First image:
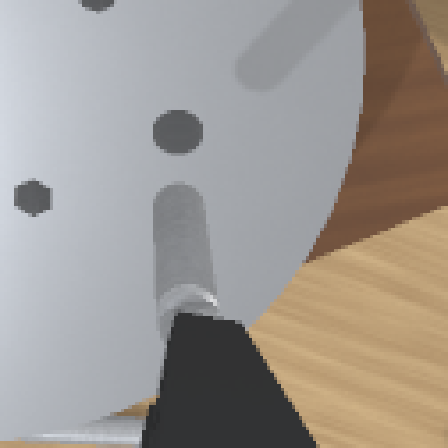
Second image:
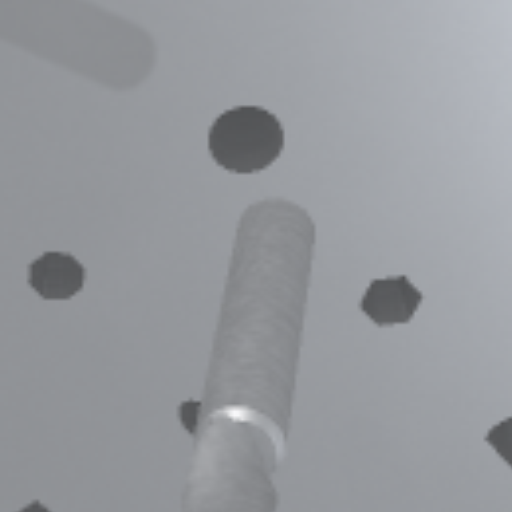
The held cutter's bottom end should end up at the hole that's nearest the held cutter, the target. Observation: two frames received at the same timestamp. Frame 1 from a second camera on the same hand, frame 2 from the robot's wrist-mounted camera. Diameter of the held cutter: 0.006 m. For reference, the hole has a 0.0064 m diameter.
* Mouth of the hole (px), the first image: [177, 132]
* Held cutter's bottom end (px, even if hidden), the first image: [178, 205]
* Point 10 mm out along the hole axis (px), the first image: [176, 170]
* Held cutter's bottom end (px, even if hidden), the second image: [276, 228]
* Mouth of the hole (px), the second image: [245, 140]
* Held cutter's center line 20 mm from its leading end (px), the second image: [251, 373]
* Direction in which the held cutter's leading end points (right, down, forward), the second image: [0.17, -0.51, 0.84]
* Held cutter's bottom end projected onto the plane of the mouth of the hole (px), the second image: [261, 133]
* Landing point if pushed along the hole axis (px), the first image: [180, 142]
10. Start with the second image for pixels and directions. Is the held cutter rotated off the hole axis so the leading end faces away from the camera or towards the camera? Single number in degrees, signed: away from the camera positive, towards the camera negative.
2
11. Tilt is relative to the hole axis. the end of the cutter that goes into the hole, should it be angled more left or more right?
left
